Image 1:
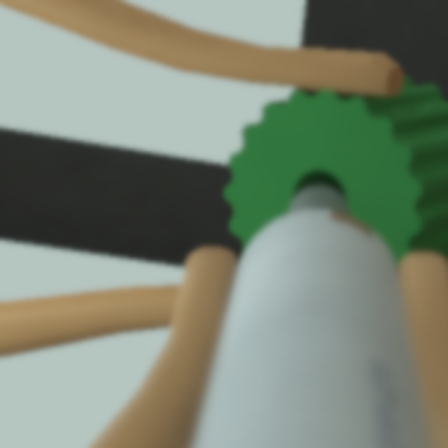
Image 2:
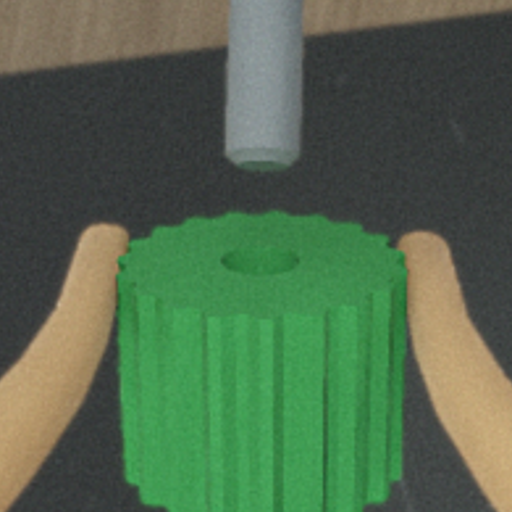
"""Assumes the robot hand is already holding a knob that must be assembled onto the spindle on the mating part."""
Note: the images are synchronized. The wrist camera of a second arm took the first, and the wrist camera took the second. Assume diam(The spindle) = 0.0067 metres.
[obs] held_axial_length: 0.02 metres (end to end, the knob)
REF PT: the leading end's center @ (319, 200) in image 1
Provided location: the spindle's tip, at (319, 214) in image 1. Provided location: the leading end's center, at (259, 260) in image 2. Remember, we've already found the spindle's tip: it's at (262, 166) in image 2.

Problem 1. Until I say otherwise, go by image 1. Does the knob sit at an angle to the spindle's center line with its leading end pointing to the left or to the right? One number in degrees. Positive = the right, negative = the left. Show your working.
Leading end at (319, 200)
20 mm back along its center line: (396, 179)
If it were straight, that would be at (320, 170)
The difference has a component of 75.9 px to the right
At about 7.92 px/mm, that's 75.9 / 7.92 = 9.6 mm
Its back end leans asin(9.6 / 20) = 29° that way, so its leading end points to the left
Answer: -29
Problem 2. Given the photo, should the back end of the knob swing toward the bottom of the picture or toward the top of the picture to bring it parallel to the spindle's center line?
Up
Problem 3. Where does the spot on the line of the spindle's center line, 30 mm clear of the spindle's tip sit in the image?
(320, 168)
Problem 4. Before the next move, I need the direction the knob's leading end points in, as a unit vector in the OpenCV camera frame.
[-0.55, 0.15, -0.82]
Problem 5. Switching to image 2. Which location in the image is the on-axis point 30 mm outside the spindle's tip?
(253, 507)
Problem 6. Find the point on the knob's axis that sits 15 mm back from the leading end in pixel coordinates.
(261, 412)
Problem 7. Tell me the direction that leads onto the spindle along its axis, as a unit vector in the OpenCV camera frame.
[0.04, -0.99, 0.14]
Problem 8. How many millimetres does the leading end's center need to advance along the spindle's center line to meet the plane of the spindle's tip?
8.5 mm
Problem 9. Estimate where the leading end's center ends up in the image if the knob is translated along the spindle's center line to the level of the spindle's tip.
(262, 165)
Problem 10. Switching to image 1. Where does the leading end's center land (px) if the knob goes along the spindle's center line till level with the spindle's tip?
(319, 214)
